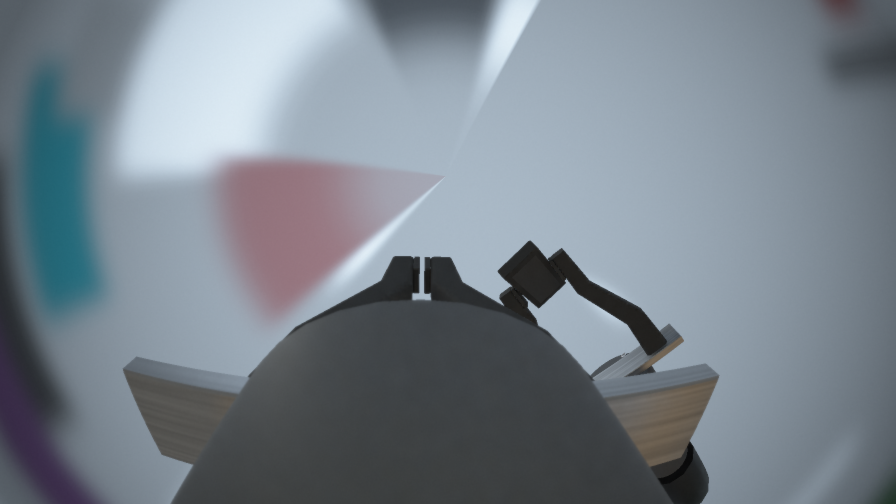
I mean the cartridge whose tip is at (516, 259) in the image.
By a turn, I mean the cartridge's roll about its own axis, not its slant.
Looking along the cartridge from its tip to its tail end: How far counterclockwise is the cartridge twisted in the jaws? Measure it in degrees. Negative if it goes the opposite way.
9.0
